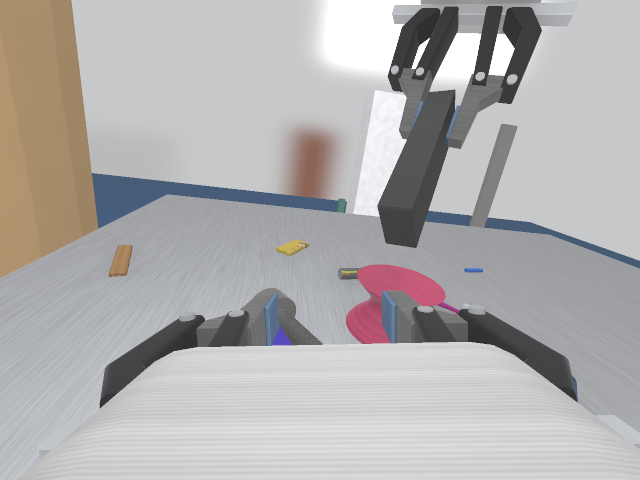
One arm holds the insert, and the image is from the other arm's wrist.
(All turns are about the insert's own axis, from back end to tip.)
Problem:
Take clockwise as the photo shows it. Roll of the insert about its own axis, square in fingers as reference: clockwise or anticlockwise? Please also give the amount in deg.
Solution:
10° anticlockwise
